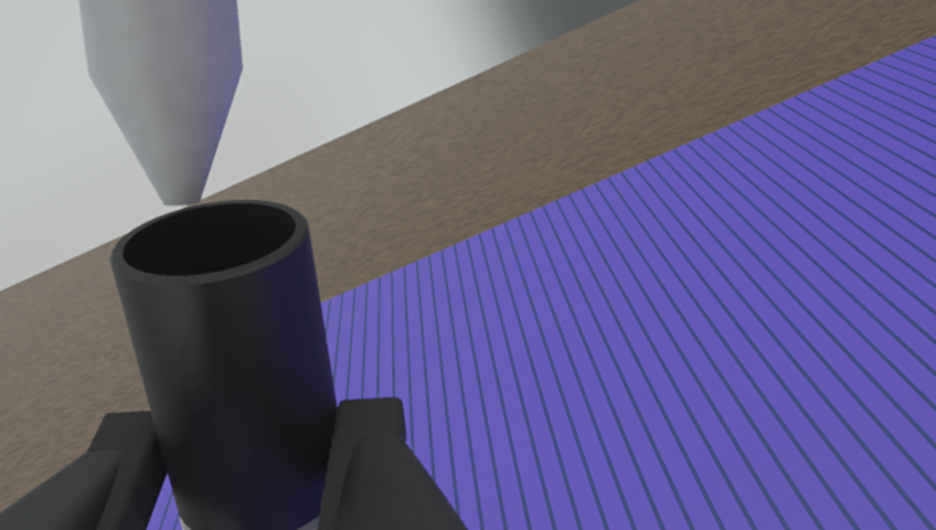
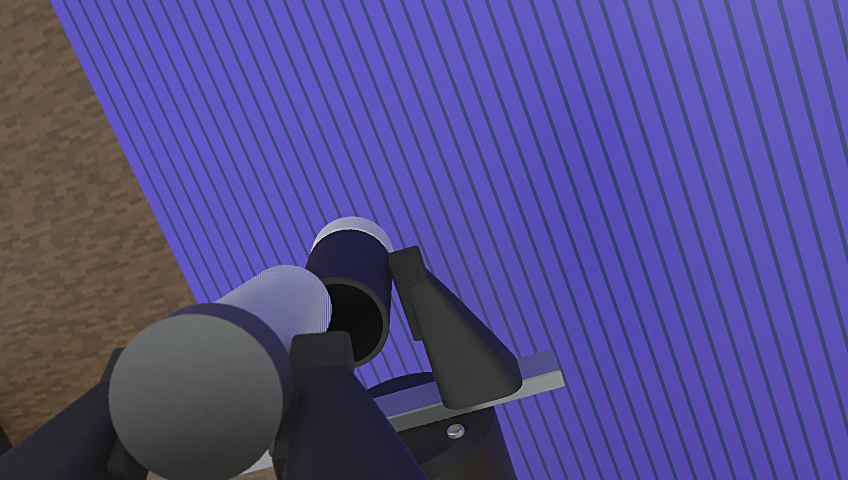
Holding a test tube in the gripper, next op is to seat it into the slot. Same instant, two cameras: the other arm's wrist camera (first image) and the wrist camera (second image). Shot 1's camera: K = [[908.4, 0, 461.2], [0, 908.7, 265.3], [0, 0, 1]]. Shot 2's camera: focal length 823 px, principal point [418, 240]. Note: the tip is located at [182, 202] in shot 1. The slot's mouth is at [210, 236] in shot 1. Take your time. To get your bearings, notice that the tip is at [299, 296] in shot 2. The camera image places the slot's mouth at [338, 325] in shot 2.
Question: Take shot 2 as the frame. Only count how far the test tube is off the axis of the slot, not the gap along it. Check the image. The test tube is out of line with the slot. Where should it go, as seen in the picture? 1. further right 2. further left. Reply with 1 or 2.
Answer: 1
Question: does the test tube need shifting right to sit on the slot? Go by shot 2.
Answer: yes
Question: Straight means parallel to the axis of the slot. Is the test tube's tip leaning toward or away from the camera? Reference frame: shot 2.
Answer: It's leaning away from the camera.
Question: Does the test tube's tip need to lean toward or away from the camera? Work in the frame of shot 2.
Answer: It needs to lean toward the camera.
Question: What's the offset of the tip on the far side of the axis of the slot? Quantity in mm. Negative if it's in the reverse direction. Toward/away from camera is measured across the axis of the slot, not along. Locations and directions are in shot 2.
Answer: -5
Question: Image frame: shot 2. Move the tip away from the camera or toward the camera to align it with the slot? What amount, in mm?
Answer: away, 5 mm
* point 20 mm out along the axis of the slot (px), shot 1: [178, 84]
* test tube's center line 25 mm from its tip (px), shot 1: [161, 16]
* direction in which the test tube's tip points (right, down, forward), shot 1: [0.03, 0.97, 0.25]
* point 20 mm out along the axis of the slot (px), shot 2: [331, 360]
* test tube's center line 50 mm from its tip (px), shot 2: [256, 340]
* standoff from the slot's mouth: 1 mm
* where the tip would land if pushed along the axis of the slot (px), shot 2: [300, 295]
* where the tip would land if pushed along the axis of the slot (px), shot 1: [183, 208]
